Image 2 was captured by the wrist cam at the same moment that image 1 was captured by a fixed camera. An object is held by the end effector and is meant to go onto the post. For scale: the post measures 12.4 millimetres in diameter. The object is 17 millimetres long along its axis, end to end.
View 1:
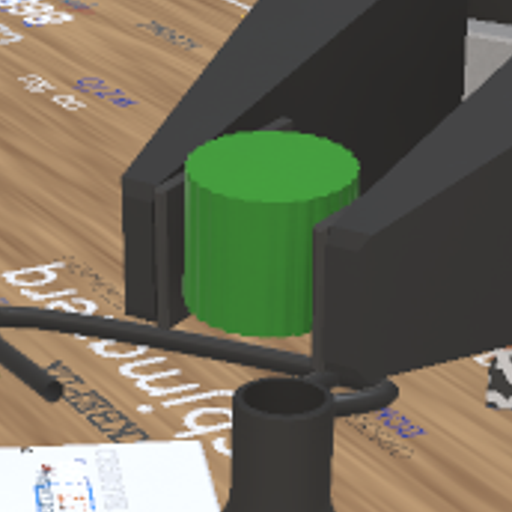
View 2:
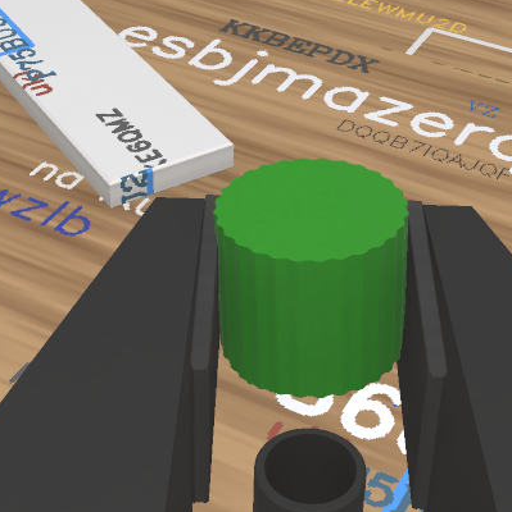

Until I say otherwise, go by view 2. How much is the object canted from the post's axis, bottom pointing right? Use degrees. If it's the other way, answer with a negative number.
3.1

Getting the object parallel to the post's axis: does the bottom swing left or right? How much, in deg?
left, 3.1°
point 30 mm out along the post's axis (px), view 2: [324, 257]
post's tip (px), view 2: [310, 468]
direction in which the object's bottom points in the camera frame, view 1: [0.03, 0.84, 0.54]
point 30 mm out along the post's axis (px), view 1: [292, 158]
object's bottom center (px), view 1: [267, 297]
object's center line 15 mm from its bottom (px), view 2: [310, 220]
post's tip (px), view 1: [283, 396]

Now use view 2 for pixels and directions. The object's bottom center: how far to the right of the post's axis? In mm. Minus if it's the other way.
-0.7

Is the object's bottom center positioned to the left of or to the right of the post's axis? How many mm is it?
left, 0.7 mm

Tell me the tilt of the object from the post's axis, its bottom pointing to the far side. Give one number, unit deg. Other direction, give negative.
-4.6

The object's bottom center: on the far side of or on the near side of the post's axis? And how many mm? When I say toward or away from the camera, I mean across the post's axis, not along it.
far side, 5.1 mm

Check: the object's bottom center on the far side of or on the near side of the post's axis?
far side
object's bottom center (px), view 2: [312, 338]
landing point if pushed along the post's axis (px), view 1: [263, 412]
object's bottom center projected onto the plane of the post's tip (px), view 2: [306, 433]
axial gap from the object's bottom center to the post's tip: 14.7 mm

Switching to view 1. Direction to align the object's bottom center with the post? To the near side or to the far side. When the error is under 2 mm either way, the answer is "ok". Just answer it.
far side

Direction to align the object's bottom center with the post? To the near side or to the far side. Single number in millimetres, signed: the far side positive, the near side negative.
4.6
